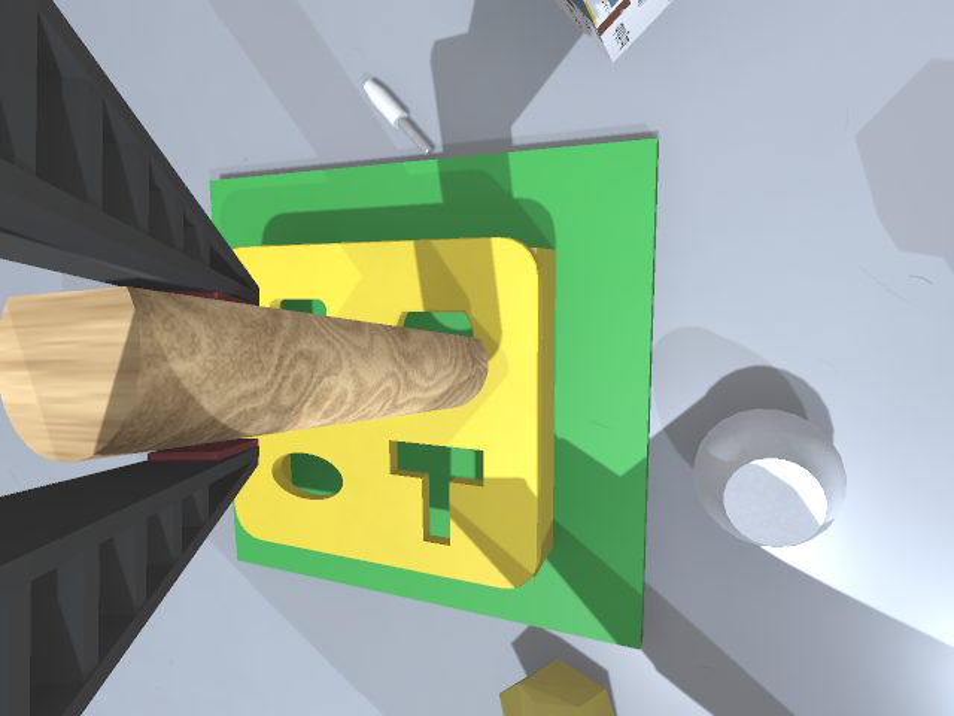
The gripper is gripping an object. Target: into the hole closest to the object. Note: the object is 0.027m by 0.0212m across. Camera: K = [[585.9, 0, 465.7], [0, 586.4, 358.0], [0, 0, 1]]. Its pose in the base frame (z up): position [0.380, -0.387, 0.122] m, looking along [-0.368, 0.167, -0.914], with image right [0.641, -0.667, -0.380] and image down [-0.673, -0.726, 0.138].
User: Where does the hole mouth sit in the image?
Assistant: (432, 338)
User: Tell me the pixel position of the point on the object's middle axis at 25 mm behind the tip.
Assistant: (409, 363)
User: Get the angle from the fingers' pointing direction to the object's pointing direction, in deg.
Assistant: 24
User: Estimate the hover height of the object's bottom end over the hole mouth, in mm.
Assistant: 16.6
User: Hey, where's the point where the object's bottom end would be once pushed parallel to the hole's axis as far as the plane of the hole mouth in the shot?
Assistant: (467, 357)
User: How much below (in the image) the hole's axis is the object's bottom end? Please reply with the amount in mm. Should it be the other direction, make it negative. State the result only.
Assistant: +9.5
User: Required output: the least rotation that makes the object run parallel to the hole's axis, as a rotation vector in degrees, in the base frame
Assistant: [7, -6, 0]
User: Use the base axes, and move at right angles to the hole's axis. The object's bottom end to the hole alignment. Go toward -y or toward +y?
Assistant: +y
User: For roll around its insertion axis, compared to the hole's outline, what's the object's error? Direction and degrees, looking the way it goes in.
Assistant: Counterclockwise 3°
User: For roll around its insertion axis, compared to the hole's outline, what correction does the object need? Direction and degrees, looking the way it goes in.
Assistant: Clockwise 3°
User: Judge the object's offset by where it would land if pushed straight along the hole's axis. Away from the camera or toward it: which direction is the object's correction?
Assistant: Away from the camera.
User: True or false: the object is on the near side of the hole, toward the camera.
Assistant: True
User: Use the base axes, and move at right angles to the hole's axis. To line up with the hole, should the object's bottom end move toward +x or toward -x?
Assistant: -x
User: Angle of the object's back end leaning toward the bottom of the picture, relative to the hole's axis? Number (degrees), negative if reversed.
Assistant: -9
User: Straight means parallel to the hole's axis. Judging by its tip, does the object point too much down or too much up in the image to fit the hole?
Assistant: down
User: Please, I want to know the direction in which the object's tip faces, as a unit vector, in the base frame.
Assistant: [-0.11, -0.11, -0.99]
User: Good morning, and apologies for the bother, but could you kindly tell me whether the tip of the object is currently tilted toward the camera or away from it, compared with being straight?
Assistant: Away
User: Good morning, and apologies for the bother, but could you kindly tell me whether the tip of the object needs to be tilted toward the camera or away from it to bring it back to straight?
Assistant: Toward
